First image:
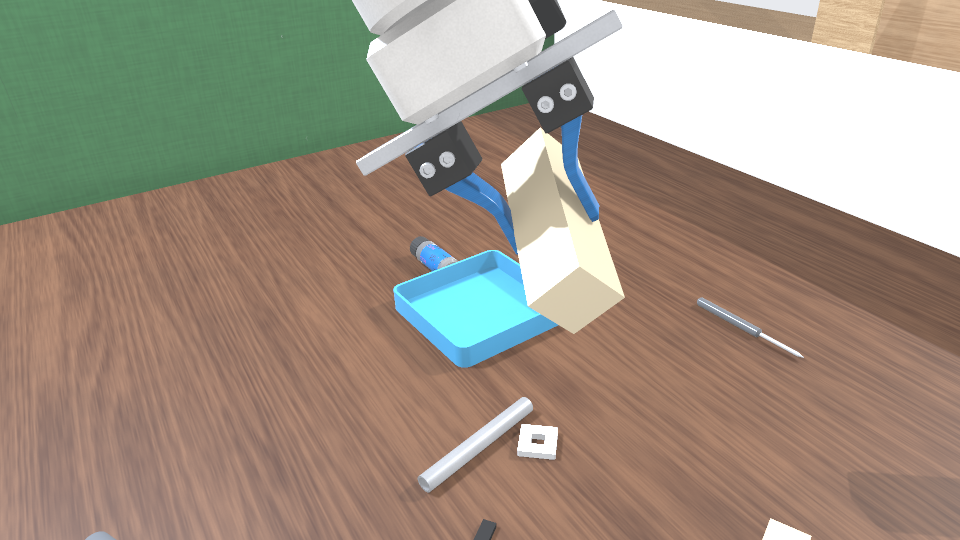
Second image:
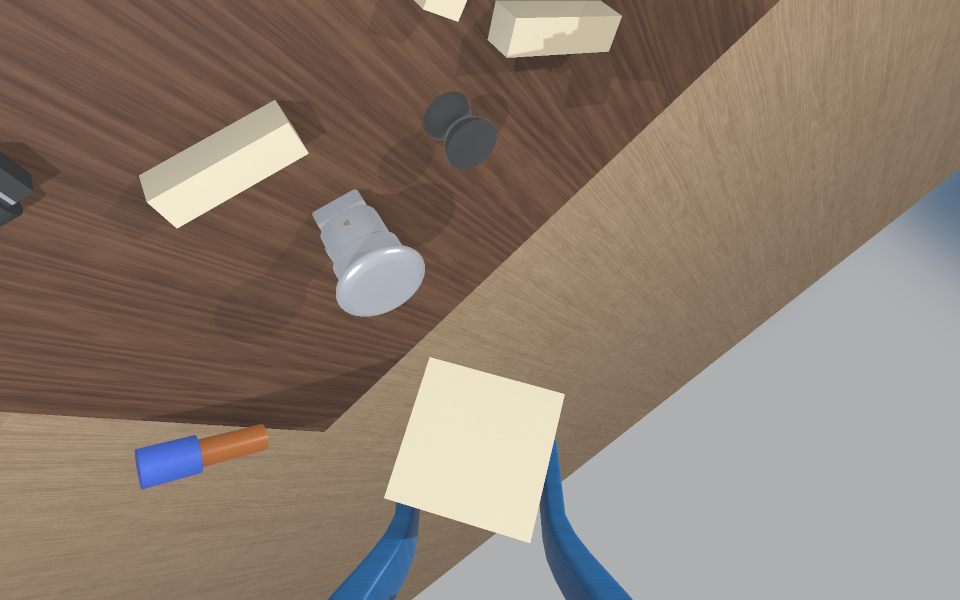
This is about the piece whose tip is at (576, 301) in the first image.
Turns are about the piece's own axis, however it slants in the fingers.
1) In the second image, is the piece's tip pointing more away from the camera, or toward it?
away
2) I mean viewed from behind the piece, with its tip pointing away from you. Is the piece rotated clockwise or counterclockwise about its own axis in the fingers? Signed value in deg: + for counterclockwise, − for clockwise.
-16
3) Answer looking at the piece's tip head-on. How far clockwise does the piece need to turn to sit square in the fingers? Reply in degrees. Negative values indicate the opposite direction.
16
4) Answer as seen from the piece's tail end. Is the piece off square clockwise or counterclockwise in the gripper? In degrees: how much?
16° clockwise
